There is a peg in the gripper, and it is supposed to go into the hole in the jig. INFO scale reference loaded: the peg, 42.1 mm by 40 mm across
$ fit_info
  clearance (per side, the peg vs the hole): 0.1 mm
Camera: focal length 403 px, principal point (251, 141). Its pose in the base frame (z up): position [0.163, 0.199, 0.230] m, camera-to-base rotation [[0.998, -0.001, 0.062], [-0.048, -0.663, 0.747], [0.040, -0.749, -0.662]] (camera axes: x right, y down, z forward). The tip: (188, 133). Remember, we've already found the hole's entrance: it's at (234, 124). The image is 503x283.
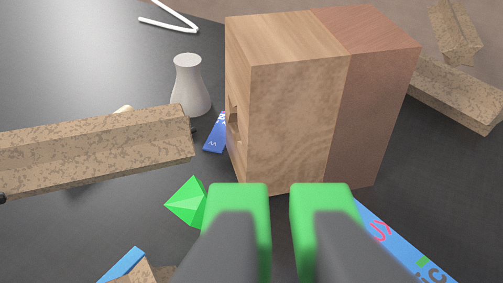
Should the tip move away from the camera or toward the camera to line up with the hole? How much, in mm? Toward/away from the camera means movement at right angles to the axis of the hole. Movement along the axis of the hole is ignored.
Can't tell exactly from this view: somewhere between 10.0 mm toward and 5.0 mm away. I'd look again from closer, or from another side.
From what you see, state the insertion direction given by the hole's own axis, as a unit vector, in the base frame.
[0.97, 0.23, 0.00]
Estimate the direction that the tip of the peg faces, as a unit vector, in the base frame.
[0.95, 0.32, -0.03]
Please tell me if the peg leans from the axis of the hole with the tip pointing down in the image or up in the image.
Up
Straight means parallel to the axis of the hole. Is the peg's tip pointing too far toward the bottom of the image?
No
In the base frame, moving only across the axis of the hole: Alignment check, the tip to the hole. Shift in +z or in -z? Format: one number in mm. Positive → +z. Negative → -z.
0.7
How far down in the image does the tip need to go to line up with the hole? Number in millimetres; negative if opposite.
-1.5
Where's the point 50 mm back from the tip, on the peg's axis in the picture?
(111, 147)
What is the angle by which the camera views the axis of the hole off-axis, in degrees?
78.8°
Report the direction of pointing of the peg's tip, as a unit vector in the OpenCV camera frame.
[0.93, -0.20, 0.32]
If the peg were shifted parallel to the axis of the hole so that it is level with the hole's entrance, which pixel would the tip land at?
(234, 126)
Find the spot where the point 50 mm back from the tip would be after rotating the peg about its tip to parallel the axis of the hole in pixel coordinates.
(111, 144)
